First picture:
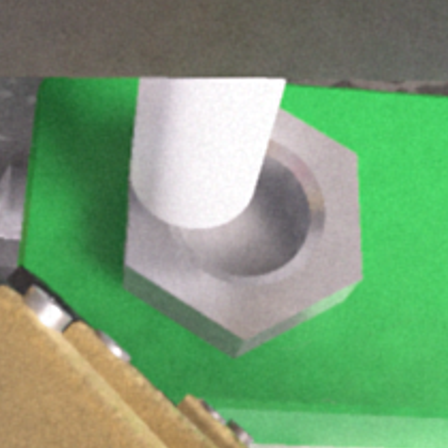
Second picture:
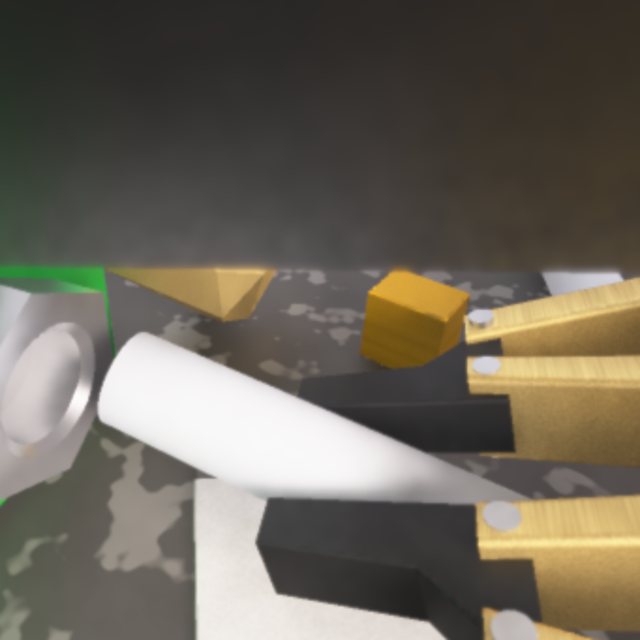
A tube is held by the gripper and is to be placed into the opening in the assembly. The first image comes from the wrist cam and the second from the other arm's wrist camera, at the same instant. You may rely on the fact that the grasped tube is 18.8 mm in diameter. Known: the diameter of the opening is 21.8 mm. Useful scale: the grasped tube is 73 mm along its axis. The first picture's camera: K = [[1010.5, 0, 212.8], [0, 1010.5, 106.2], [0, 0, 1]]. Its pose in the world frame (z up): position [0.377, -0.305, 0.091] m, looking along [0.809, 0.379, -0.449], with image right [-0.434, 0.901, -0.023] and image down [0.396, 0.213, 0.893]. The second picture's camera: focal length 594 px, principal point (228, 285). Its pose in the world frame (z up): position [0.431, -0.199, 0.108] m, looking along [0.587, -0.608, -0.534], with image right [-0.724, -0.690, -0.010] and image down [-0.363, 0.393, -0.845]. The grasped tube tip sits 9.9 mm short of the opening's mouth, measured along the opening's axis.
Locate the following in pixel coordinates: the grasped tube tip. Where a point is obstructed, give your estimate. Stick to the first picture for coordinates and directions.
(193, 173)

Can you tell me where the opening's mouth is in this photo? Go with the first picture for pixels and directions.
(246, 207)

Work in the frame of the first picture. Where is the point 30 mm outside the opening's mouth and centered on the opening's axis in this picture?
(280, 127)

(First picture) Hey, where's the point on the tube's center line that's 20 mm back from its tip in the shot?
(208, 94)

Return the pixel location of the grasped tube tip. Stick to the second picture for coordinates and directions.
(126, 377)

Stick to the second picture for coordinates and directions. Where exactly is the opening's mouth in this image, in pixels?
(52, 390)

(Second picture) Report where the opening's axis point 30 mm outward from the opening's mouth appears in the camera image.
(195, 440)

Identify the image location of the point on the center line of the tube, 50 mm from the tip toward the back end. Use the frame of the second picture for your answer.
(376, 492)

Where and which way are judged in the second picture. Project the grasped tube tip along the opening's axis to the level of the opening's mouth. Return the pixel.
(84, 363)

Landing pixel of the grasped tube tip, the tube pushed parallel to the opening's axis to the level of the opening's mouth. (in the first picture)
(186, 197)

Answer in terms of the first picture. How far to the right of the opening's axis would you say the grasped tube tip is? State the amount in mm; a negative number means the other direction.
-9.5

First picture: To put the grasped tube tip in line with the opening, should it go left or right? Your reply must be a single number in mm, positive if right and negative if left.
9.5

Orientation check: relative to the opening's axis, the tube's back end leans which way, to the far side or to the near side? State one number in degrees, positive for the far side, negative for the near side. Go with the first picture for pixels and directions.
9

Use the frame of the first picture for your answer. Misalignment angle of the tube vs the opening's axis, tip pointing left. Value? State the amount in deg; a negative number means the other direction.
-3

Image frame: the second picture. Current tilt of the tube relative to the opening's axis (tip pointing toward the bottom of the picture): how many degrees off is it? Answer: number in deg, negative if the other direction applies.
-6
